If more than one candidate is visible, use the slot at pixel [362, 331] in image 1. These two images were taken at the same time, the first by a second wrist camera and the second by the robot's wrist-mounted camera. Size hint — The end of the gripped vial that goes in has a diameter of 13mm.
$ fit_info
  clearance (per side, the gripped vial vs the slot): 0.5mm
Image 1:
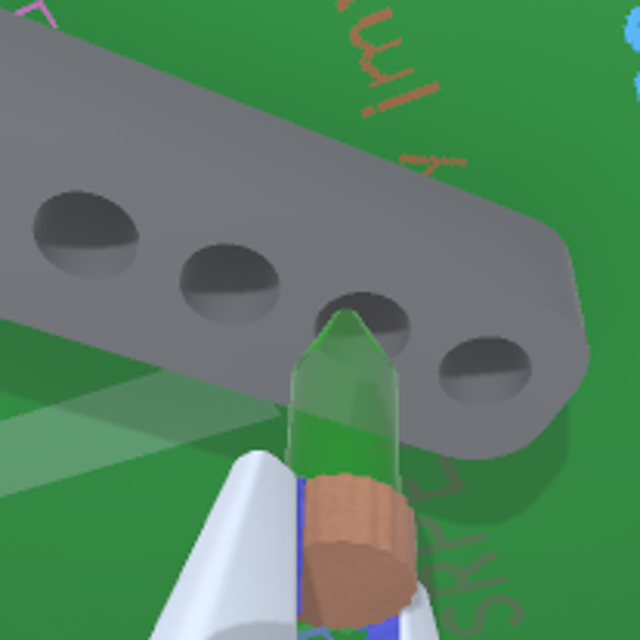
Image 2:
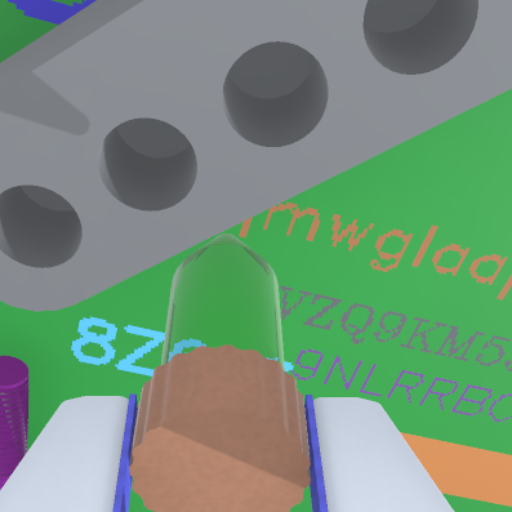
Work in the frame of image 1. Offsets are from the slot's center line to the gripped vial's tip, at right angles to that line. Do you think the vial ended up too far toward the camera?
Yes
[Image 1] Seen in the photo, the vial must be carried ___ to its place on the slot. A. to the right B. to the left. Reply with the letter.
A
